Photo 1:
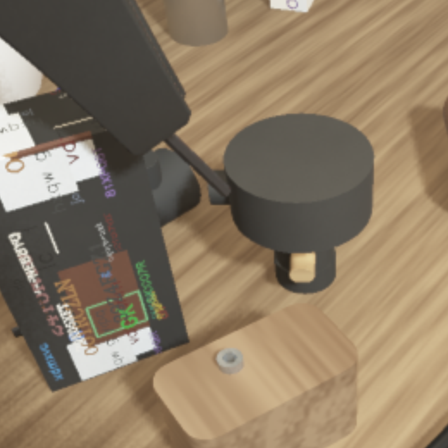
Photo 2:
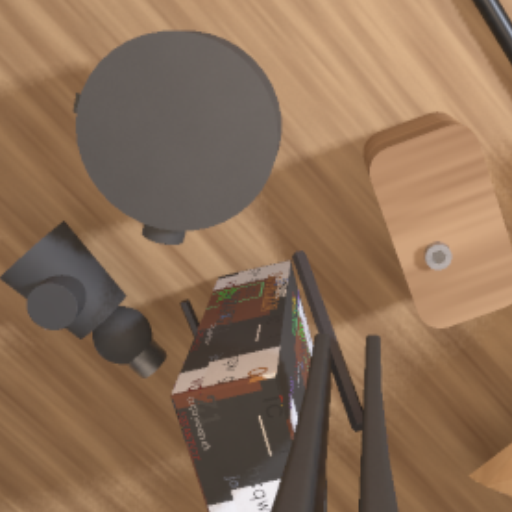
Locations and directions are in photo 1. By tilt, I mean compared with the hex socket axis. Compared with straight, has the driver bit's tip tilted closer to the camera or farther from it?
Farther from the camera.
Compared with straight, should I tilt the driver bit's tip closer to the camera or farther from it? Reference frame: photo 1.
Closer to the camera.
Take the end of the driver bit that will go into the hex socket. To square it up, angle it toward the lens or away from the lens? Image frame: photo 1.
Toward the lens
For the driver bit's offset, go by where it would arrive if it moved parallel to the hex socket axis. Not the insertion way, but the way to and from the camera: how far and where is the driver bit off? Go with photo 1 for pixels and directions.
33.9 mm too far from the camera
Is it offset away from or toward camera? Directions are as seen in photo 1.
Away
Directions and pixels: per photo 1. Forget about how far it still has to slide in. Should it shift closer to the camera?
Yes
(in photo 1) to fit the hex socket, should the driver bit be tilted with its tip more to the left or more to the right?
left
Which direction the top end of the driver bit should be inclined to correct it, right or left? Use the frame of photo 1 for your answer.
It should be inclined to the right.
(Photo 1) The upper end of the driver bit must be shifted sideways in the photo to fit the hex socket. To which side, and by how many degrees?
Right, 27°
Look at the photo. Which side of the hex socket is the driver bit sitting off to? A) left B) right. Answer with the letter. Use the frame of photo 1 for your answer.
B
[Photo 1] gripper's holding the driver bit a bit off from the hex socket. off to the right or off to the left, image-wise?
to the right
